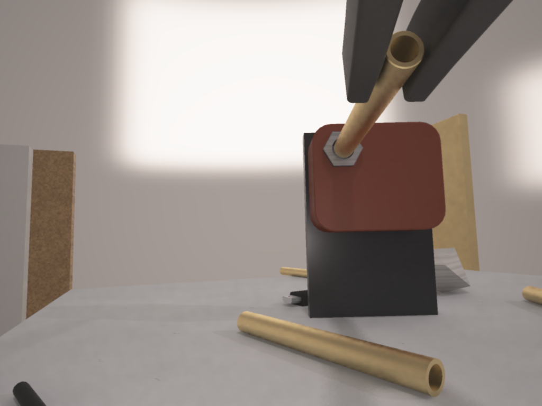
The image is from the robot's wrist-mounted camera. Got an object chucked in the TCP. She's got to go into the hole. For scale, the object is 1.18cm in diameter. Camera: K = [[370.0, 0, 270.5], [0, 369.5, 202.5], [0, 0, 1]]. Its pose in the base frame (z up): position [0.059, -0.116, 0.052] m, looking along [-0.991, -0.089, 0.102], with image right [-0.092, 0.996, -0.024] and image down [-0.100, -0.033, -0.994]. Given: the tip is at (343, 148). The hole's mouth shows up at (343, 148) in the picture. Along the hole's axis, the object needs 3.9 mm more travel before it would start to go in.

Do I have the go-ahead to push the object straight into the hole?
Not yet. Swing the object's tail end 2.5 degrees to the right, pivoting on its tip. Shift the object 0.9 mm toward the top of the picture. Then guide it straight in.
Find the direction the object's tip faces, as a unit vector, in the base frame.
[-1.00, -0.05, 0.00]
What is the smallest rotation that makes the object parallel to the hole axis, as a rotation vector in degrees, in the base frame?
[0, 0, 2]
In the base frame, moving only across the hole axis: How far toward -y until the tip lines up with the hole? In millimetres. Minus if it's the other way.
-0.5
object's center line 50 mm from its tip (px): (360, 121)
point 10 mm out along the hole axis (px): (346, 144)
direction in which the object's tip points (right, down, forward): [0.04, 0.10, 0.99]
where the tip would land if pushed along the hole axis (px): (342, 149)
